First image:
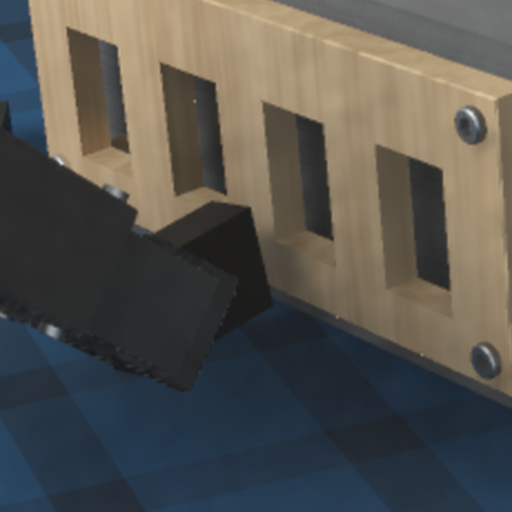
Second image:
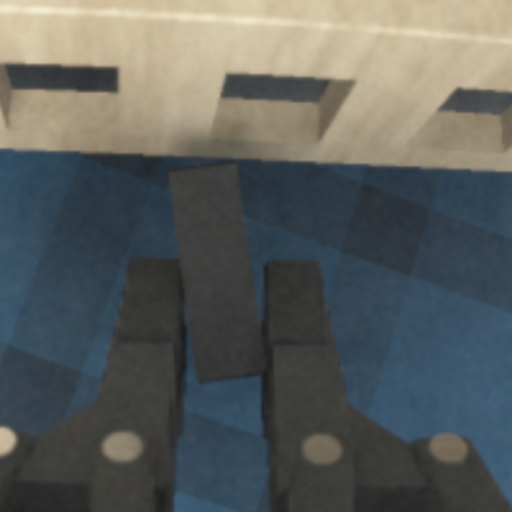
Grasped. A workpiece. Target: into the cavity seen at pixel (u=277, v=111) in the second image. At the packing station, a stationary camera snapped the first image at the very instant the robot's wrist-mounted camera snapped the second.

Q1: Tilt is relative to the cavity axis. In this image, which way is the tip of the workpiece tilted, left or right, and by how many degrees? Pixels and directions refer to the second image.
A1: Left, 9 degrees
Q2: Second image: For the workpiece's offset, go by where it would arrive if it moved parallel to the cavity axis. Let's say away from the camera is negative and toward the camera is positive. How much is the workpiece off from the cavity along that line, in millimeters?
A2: -12.4 mm
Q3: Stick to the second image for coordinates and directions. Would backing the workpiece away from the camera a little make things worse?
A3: Yes
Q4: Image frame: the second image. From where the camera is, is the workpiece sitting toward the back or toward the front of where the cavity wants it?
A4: back
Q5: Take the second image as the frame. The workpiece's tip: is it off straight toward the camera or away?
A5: Toward, by 5°.
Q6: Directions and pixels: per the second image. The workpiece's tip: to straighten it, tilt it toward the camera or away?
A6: Away, by 5°.
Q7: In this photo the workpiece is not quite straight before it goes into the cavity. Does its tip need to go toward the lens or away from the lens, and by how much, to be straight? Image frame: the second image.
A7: Away from the lens, 5°
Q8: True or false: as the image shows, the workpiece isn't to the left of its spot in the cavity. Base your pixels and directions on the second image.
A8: False
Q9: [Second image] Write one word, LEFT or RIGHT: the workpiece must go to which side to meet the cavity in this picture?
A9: RIGHT
